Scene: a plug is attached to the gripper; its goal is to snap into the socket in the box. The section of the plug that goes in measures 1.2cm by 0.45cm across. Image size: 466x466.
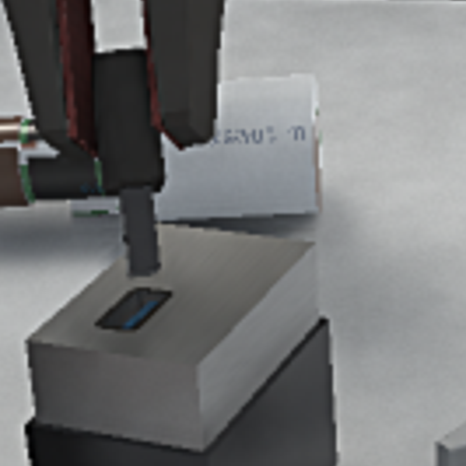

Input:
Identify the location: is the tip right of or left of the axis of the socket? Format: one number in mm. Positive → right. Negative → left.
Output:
+1.9
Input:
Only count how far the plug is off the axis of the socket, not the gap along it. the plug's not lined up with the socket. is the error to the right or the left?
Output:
to the right
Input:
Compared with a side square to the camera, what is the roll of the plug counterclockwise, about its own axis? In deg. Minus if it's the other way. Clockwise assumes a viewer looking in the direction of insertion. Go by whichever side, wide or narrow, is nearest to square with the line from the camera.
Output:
+3
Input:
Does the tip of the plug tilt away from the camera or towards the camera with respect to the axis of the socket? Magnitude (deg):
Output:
28° towards
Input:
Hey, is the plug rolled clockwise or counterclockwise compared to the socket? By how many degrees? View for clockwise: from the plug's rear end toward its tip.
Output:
32° counterclockwise
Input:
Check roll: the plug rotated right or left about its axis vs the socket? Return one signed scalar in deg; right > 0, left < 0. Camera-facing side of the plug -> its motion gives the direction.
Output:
+32
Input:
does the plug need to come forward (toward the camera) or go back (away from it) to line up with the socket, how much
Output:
back, 12.6 mm
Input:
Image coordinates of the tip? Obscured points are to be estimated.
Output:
(144, 273)
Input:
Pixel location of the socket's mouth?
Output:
(134, 309)
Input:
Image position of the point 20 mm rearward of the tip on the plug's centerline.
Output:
(128, 134)
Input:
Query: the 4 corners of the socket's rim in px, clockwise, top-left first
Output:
(101, 324), (137, 290), (167, 294), (130, 328)
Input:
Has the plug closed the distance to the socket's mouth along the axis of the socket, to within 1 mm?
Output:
no
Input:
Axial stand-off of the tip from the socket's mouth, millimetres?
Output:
11.4 mm
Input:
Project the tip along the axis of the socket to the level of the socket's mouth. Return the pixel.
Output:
(150, 344)
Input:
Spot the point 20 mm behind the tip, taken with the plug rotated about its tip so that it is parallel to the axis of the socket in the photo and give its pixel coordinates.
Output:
(132, 141)
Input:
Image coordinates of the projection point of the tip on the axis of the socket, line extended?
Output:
(128, 240)
